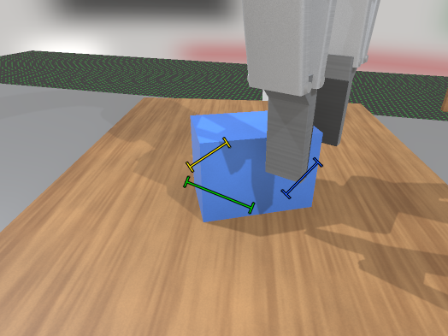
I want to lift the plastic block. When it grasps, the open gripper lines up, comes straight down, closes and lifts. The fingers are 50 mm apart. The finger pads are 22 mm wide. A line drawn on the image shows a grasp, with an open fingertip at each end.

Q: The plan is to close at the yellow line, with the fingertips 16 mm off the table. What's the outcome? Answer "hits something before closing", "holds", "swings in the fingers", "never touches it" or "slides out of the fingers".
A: hits something before closing
